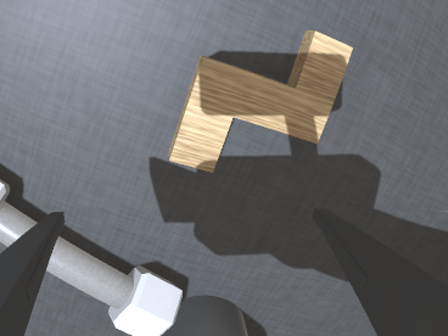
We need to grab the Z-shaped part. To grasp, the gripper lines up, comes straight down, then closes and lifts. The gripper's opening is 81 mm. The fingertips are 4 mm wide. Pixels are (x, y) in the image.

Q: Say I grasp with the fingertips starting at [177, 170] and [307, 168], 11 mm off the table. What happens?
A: A finger catches its edge, and pushes it aside.
